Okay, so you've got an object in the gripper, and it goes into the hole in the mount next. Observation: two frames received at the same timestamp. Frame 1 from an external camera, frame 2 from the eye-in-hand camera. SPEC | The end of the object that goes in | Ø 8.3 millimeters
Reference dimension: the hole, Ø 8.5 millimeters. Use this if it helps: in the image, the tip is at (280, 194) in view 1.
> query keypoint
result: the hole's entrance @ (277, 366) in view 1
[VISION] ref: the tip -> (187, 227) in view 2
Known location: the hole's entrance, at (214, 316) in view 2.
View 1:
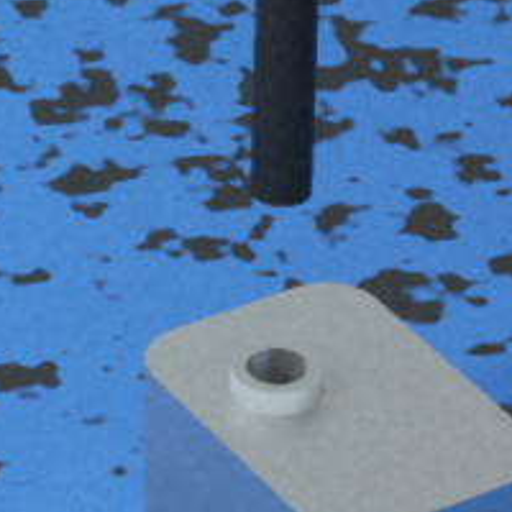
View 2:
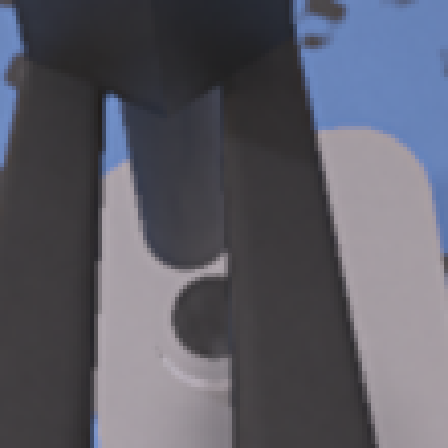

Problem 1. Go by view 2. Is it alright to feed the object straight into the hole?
No. Swing the object's tail end 4° left and 3° toward the camera, pivoting on its tip. Then slide it straight in.
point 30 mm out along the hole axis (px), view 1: (280, 178)
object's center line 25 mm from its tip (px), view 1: (286, 24)
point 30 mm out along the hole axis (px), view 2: (184, 218)
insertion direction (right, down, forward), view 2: [0.10, 0.53, 0.84]
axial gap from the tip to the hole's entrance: 27.5 mm
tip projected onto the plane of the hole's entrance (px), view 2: (214, 317)
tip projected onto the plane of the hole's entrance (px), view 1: (277, 366)

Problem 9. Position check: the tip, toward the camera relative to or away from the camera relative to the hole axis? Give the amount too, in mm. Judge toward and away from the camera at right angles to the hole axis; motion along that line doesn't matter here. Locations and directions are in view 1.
0.0 mm
